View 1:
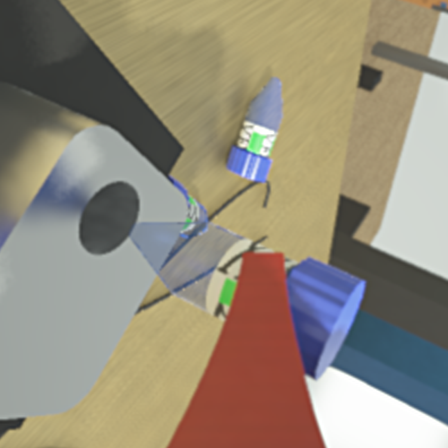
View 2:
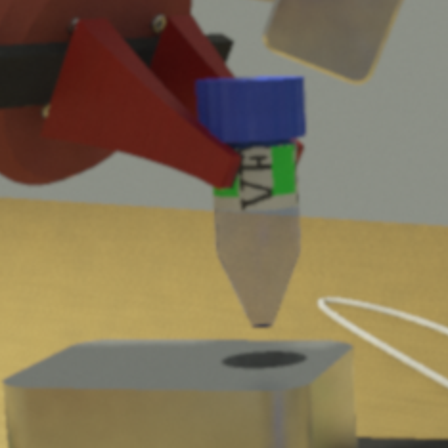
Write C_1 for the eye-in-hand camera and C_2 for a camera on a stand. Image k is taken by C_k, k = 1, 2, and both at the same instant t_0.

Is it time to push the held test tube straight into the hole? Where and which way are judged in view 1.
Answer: Yes. It's lined up and straight, so push it straight in.
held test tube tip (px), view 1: (136,231)
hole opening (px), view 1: (111,218)
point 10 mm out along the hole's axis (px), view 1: (139,232)
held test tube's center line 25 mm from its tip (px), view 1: (210,267)
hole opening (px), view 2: (264,359)
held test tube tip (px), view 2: (262,326)
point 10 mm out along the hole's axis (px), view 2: (262,322)
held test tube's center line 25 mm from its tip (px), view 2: (257,231)
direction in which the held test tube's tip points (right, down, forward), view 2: [0.04, 0.98, 0.20]
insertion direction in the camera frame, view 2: [0.04, 0.98, 0.20]
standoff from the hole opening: 9.0 mm
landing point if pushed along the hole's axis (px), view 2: (264,359)
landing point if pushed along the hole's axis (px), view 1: (111,218)

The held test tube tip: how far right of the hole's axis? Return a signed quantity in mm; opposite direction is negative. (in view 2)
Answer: 0.0
